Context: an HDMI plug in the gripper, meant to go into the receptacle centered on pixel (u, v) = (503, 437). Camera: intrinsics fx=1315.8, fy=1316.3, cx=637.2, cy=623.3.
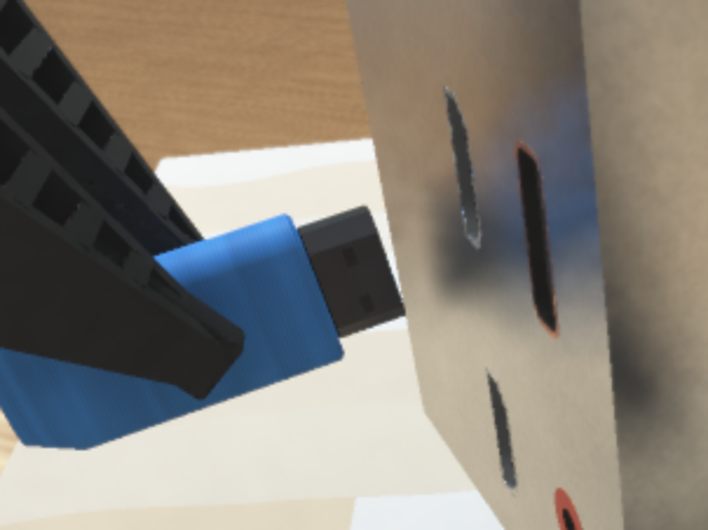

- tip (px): (388, 263)
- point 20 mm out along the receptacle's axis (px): (334, 486)
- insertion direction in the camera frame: [0.91, -0.31, 0.29]
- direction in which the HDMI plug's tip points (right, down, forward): [0.92, -0.36, 0.14]
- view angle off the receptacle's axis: 76.3 degrees
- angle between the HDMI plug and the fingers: 56.9 degrees
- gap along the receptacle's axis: 4 mm
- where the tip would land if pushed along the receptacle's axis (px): (415, 256)
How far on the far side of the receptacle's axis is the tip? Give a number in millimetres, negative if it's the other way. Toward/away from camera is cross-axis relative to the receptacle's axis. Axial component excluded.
19
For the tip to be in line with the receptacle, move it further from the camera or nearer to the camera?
nearer
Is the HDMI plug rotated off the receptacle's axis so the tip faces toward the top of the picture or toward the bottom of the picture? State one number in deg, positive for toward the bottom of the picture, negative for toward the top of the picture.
-4.6
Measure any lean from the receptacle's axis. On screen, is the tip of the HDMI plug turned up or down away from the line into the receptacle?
up
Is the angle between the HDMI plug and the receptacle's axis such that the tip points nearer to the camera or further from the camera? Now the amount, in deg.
7.9 degrees nearer
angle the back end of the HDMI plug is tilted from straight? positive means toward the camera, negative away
-7.9°
